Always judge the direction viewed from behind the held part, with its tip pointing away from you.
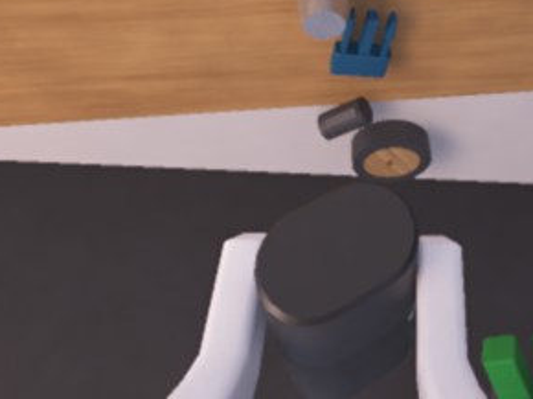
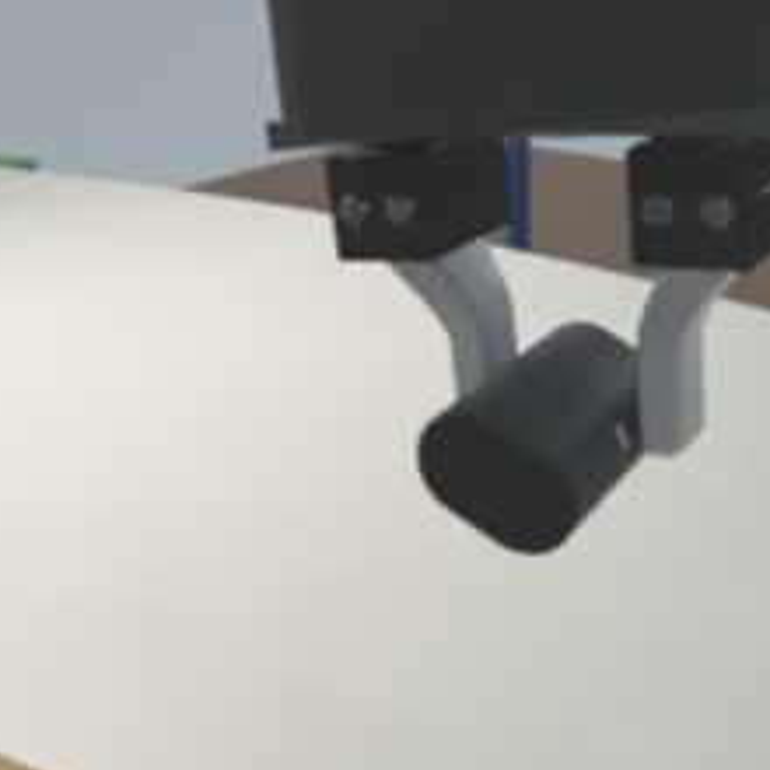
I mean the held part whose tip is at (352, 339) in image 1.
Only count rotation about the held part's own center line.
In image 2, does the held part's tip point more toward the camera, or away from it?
Toward
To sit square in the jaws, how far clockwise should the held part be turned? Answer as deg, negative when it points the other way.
31
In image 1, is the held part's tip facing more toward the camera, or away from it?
Away
